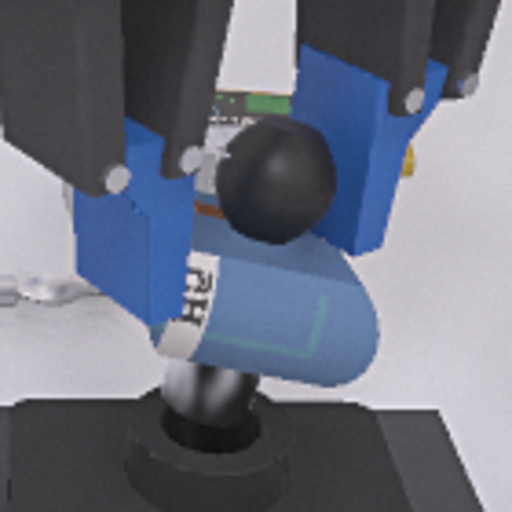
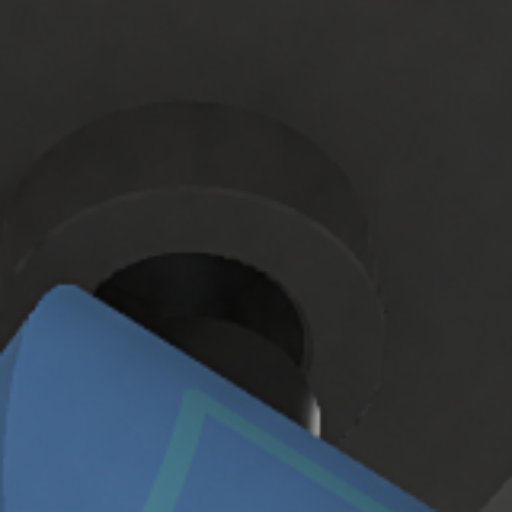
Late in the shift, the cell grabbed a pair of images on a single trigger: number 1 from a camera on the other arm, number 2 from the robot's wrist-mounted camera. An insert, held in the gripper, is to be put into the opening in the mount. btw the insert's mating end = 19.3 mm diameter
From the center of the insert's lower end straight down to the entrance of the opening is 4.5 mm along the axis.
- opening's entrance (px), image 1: (211, 423)
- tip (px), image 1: (203, 405)
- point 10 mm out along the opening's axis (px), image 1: (216, 383)
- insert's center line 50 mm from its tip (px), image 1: (275, 179)
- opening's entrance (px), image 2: (189, 350)
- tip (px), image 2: (211, 399)
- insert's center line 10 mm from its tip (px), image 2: (187, 488)
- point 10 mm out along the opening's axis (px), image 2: (193, 436)
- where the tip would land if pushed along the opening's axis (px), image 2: (209, 361)
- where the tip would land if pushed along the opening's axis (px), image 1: (201, 422)
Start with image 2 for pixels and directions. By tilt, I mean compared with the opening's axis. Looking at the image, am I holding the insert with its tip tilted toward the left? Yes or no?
No
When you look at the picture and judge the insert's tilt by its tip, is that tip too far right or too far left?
The tip is too far right.
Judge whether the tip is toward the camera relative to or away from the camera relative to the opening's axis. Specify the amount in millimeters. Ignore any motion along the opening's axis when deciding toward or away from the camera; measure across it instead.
away, 1.3 mm
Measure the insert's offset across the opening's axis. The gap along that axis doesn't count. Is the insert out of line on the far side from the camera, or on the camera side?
On the far side from the camera, 1.3 mm.
